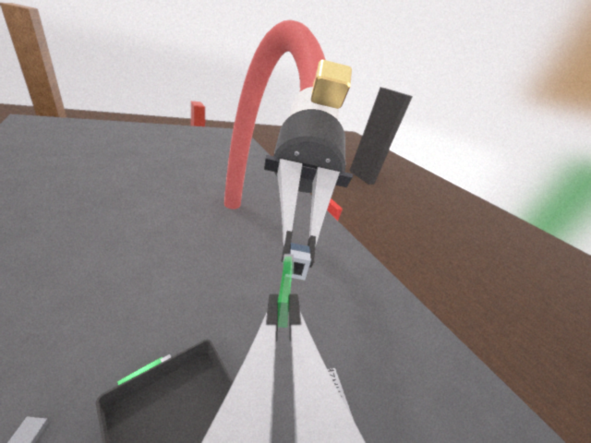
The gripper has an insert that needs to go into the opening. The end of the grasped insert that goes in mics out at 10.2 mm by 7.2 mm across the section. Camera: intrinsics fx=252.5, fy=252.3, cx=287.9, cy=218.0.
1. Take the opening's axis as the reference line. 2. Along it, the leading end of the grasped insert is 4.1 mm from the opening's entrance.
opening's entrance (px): (297, 268)
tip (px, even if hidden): (288, 260)
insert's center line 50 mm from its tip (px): (284, 298)
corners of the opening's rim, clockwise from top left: (294, 261), (304, 263), (301, 275), (291, 273)
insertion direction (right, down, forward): [0.03, -0.41, 0.91]
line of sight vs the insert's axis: 26 degrees
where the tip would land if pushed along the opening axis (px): (289, 257)

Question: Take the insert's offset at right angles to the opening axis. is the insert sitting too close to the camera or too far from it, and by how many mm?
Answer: too close to the camera, 11 mm

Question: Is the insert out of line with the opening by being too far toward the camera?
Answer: Yes

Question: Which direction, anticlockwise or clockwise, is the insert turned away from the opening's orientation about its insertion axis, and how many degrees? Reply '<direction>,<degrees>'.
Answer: anticlockwise,12

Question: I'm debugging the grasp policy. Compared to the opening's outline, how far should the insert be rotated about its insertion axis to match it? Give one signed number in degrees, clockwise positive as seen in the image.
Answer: 12°

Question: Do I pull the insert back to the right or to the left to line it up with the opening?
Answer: right

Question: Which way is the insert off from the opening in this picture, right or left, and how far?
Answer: Left, 7 mm

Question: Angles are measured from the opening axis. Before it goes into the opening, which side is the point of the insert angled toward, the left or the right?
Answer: It's angled toward the right.

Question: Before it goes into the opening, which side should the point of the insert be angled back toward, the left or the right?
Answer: It should be angled back toward the left.

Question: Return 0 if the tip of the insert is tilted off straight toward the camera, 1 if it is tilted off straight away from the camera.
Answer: 1

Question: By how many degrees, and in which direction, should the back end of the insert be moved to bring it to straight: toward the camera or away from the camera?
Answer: 8°, away from the camera

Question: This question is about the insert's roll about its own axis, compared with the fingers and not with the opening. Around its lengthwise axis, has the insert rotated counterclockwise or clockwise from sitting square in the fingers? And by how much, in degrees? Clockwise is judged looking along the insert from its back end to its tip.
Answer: 0 degrees

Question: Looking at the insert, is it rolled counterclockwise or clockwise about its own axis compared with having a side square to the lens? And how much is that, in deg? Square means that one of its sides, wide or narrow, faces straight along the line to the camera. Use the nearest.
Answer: counterclockwise, 5 degrees
